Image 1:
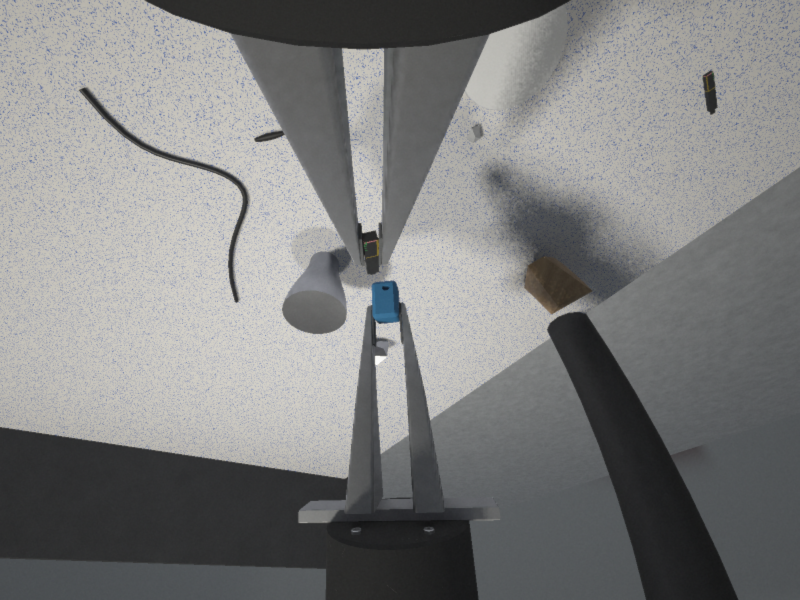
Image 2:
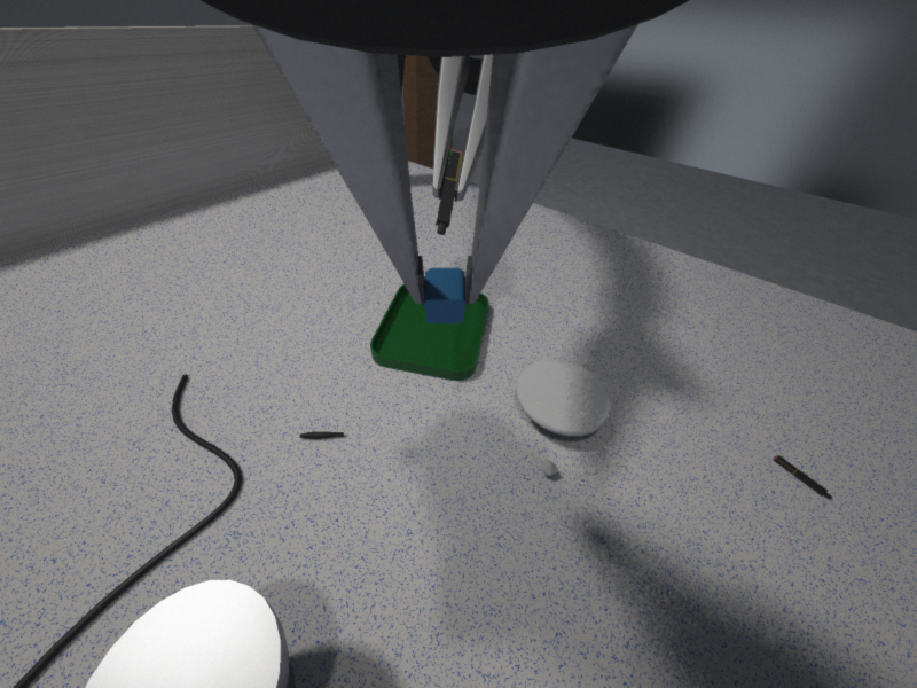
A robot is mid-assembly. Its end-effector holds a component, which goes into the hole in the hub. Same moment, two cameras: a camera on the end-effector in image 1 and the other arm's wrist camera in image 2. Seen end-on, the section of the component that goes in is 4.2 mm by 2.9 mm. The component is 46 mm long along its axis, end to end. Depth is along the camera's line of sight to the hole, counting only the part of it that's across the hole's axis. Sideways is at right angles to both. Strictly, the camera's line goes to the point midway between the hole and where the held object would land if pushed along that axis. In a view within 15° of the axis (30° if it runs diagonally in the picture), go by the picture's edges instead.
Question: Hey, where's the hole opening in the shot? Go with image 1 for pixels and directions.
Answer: [385, 287]
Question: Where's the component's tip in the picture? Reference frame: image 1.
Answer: [372, 272]
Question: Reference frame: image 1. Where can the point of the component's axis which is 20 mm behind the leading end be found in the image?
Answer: [371, 259]
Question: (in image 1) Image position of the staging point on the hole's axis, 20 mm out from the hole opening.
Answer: [380, 275]
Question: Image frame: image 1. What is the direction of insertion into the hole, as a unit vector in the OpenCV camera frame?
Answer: [0.14, 0.33, 0.93]
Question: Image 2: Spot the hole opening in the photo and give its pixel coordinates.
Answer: [447, 286]
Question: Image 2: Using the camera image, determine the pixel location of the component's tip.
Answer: [441, 233]
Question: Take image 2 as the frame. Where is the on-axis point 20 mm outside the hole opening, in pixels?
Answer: [447, 249]
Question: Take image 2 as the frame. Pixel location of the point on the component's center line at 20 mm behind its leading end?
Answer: [447, 197]
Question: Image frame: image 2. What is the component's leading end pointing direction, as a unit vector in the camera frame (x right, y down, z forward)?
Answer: [-0.16, 0.96, -0.24]
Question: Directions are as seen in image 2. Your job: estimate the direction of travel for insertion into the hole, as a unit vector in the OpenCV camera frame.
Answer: [0.00, 0.94, -0.33]
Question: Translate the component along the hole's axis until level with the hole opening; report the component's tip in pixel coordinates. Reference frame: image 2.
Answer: [440, 285]
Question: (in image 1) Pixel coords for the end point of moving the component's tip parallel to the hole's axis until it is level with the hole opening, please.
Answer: [380, 289]
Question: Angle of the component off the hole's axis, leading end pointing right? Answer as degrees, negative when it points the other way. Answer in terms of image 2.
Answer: -9.1
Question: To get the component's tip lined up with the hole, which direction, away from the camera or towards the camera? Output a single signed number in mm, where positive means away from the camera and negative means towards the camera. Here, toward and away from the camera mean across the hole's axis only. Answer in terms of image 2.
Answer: 1.0
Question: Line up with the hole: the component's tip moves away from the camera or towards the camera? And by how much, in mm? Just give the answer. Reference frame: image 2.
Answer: 1.0 mm away
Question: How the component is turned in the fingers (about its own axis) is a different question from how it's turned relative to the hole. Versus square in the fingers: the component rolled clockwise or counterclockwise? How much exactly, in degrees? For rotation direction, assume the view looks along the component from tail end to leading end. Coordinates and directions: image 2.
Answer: Can't tell exactly from this view: somewhere between 2.0 degrees counterclockwise and 40.0 degrees counterclockwise. I'd look again from closer, or from another side.
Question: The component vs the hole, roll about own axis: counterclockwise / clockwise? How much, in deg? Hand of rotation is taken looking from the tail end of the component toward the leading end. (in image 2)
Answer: Unclear from this view: probably between 14.0 degrees clockwise and 25.0 degrees counterclockwise. A closer look or another angle would help.
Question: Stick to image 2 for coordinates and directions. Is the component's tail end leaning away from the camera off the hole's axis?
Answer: No
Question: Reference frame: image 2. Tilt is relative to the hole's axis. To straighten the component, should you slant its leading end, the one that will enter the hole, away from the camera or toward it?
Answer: toward
